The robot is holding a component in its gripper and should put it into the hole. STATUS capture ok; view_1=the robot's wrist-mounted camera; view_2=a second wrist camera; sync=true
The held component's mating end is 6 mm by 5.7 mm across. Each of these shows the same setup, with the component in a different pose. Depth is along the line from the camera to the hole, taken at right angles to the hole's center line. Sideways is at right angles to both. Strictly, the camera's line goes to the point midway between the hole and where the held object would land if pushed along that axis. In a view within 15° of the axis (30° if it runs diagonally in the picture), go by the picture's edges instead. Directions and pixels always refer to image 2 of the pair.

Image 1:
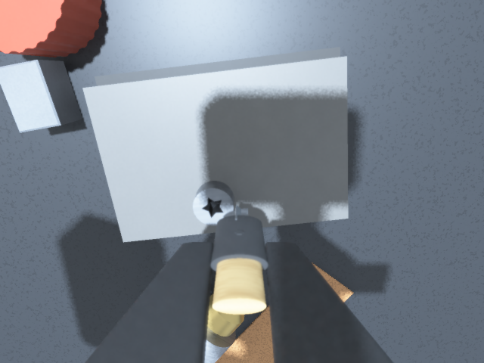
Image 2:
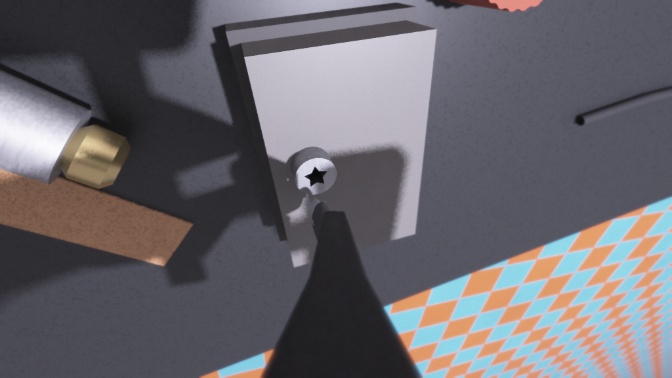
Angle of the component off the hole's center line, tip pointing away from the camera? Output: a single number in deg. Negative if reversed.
0
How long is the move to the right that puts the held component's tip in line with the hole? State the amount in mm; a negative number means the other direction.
3
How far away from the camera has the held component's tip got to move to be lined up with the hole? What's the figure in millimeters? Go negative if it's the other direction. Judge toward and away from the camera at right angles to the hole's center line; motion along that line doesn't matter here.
-8
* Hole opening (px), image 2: (316, 176)
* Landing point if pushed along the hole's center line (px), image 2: (313, 199)

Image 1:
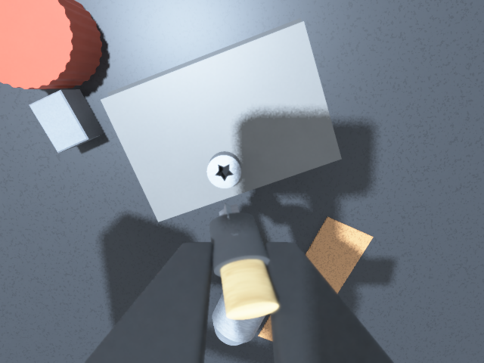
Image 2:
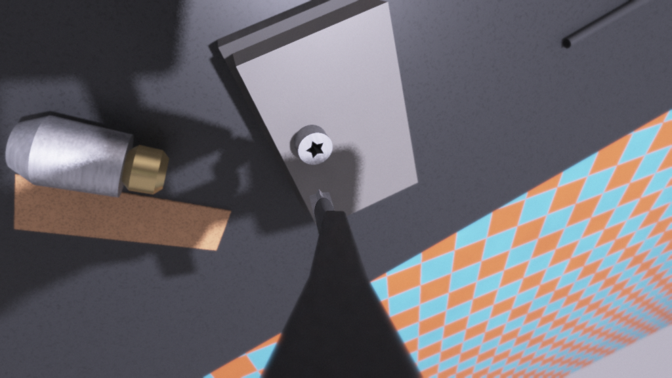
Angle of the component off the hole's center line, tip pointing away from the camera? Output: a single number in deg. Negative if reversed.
-5
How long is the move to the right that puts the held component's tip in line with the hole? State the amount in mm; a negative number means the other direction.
6
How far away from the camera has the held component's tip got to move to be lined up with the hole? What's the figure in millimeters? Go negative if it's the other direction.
0
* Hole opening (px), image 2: (315, 149)
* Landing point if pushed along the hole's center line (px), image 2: (300, 157)

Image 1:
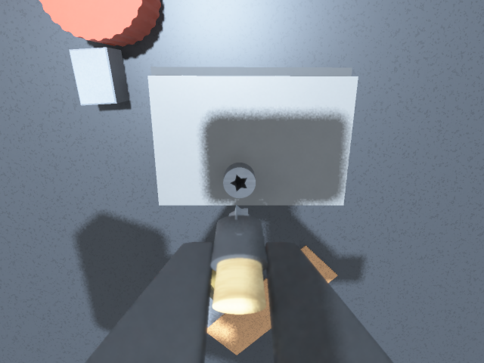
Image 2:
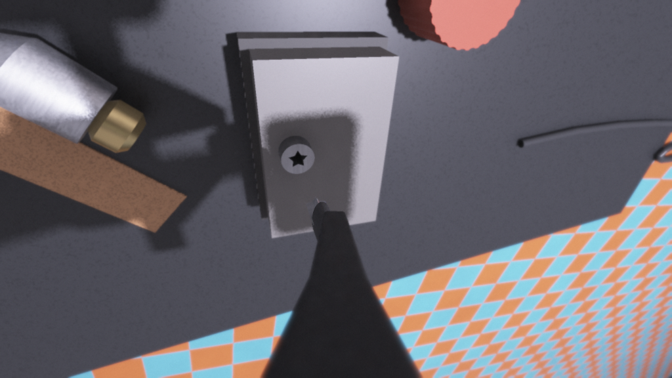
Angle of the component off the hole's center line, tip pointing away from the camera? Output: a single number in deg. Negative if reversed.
0
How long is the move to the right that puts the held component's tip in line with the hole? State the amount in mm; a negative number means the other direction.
0
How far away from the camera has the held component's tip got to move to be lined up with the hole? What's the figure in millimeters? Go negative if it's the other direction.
0
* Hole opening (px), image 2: (298, 159)
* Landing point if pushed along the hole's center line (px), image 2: (298, 159)

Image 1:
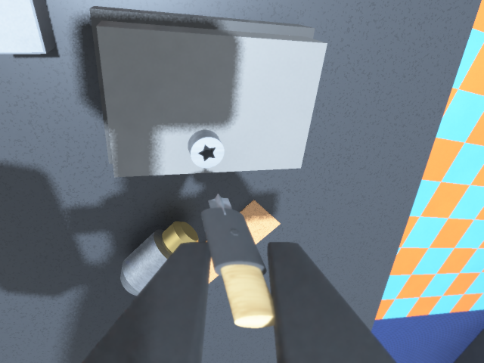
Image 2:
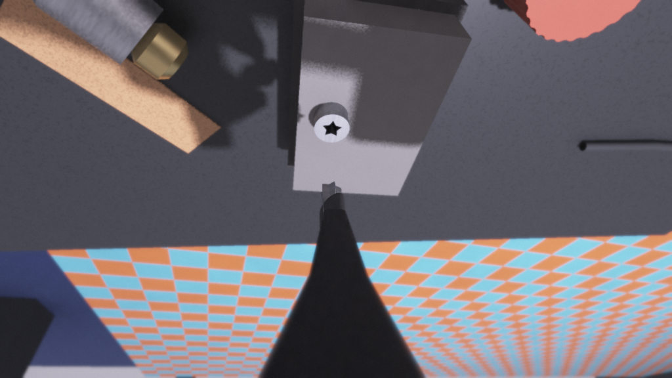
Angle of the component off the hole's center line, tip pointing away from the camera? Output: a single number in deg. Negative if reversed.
1
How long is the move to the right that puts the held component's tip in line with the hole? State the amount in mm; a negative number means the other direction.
2
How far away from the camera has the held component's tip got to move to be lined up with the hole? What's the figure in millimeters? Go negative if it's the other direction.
3
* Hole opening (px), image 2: (331, 129)
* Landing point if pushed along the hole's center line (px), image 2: (327, 123)

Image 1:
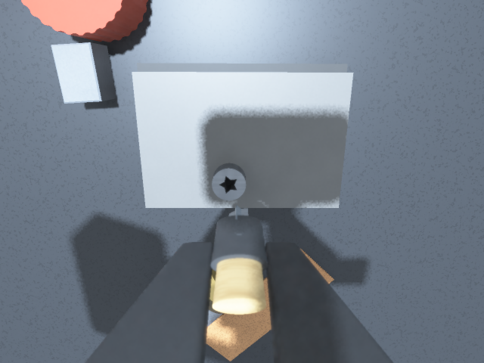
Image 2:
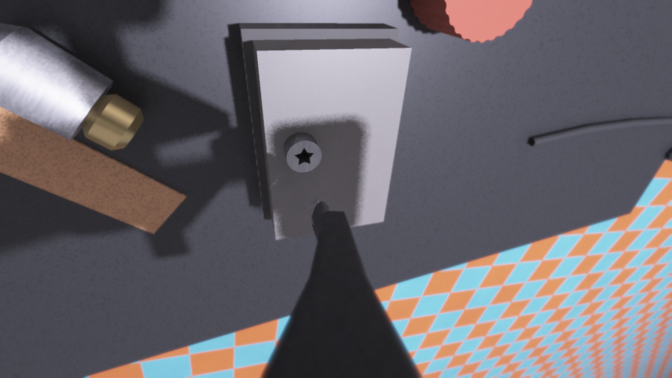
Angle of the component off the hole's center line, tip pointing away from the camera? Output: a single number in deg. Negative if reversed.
0
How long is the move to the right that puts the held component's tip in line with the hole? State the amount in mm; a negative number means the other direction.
2
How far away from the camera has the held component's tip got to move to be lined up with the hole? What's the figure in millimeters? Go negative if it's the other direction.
-3
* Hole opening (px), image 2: (304, 157)
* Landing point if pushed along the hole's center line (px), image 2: (301, 166)
